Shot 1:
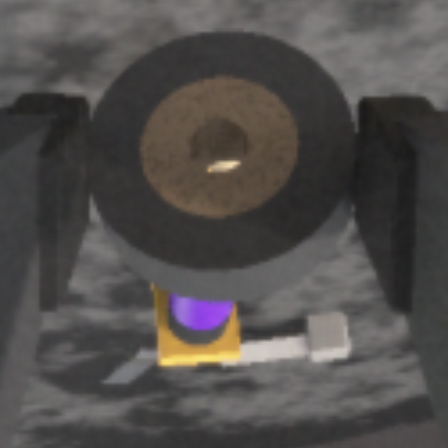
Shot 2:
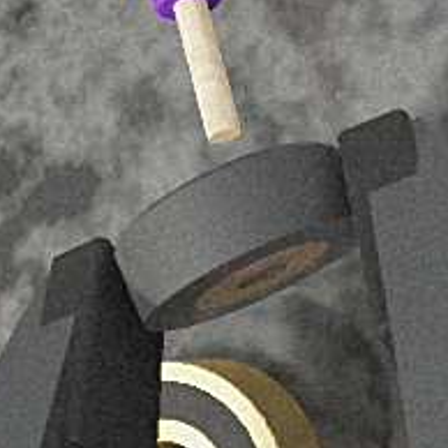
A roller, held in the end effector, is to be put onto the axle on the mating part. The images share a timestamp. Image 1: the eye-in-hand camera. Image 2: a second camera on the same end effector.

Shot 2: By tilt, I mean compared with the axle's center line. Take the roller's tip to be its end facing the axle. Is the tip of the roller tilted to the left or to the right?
The tip is tilted to the left.

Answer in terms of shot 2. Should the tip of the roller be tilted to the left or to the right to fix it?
The tip should be tilted to the right.

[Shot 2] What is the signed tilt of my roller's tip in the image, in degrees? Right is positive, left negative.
-10.1°

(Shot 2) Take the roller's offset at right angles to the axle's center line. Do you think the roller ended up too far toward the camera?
Yes

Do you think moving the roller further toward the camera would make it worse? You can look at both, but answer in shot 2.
Yes

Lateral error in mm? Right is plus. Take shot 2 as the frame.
-2 mm

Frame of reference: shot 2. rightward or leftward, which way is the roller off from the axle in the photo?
leftward
